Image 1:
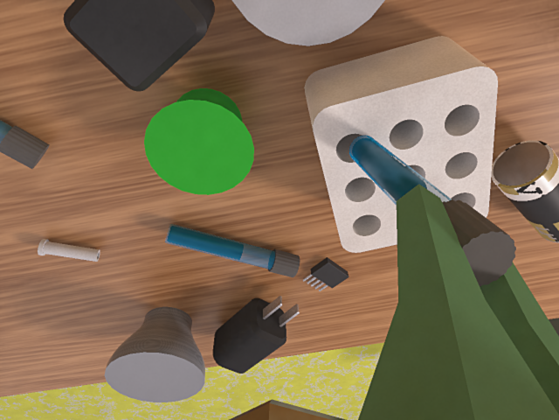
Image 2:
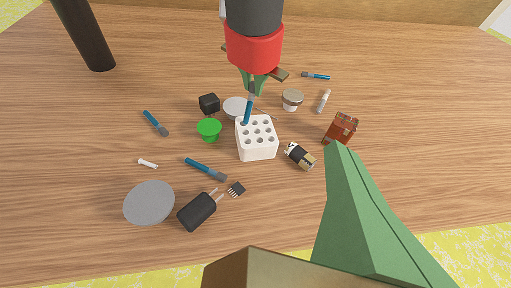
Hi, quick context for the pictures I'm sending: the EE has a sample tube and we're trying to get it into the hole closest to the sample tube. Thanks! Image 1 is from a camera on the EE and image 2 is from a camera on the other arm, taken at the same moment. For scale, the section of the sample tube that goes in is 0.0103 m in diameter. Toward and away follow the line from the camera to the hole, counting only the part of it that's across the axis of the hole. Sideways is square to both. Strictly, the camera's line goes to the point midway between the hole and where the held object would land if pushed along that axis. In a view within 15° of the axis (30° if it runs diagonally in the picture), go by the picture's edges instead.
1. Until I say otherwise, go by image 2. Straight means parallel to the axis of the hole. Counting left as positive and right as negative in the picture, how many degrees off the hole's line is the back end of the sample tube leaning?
-7°

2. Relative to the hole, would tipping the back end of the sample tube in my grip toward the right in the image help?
No

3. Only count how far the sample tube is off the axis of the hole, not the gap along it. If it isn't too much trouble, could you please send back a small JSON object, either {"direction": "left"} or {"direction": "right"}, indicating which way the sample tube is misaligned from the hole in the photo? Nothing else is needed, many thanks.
{"direction": "right"}

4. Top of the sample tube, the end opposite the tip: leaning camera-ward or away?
Away

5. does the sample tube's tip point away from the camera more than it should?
no
